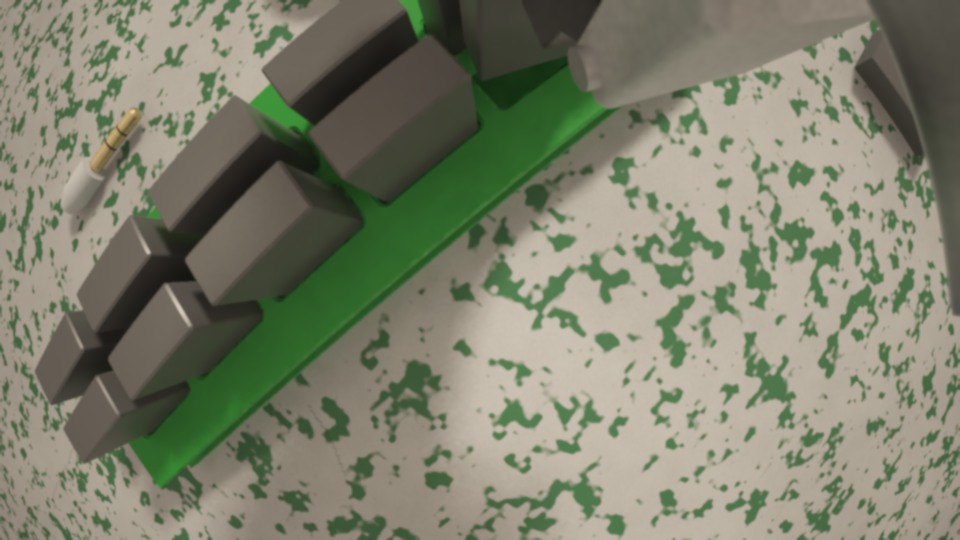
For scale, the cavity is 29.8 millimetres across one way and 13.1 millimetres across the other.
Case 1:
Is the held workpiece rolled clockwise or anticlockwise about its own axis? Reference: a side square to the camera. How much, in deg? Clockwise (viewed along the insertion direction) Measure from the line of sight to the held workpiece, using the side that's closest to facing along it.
anticlockwise, 32 deg

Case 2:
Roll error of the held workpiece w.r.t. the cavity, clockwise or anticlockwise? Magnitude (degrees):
clockwise, 20 deg

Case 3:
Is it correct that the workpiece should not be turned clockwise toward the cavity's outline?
Yes

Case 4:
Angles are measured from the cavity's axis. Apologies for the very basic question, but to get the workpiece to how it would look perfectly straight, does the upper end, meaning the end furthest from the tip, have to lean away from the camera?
Yes

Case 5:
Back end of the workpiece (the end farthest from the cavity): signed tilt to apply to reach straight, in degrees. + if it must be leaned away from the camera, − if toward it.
2°
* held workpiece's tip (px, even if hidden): (531, 41)
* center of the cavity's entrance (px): (531, 55)
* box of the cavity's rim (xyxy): [466, 7, 593, 109]
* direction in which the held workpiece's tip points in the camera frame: [0.00, -0.05, 1.00]
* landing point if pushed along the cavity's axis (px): (529, 56)
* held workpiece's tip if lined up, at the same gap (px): (533, 40)
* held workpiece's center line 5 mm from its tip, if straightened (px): (532, 31)
